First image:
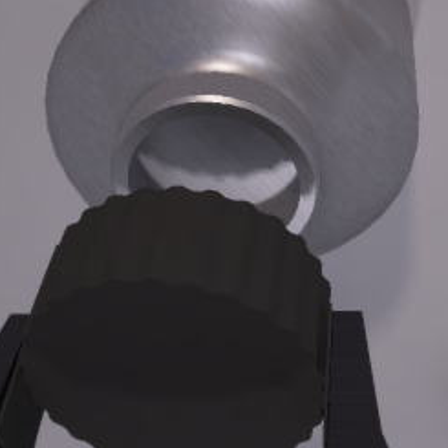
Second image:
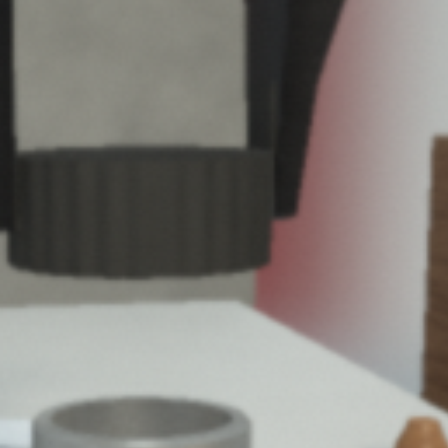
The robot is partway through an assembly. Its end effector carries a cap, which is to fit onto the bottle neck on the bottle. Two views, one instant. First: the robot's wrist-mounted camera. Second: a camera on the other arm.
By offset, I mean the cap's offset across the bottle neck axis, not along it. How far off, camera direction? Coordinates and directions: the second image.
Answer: 0.8 mm too far from the camera.
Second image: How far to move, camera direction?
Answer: 0.8 mm toward the camera.
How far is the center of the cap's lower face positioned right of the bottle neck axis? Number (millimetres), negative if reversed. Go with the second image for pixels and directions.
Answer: -0.4
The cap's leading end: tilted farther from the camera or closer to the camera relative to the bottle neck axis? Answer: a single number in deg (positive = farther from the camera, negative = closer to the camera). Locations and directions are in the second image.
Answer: 0
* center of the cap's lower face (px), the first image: [189, 299]
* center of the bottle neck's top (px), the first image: [212, 188]
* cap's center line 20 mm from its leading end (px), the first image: [171, 382]
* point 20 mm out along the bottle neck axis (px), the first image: [198, 250]
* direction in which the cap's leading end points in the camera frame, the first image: [0.00, -0.76, 0.65]
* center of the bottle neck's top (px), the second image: [141, 417]
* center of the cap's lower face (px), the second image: [139, 261]
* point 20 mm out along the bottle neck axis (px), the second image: [141, 323]
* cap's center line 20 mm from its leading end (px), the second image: [139, 162]
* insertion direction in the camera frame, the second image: [0.01, 0.97, 0.24]
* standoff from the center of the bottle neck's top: 32.6 mm
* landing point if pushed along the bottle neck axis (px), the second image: [139, 416]
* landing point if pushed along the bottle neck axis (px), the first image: [213, 191]
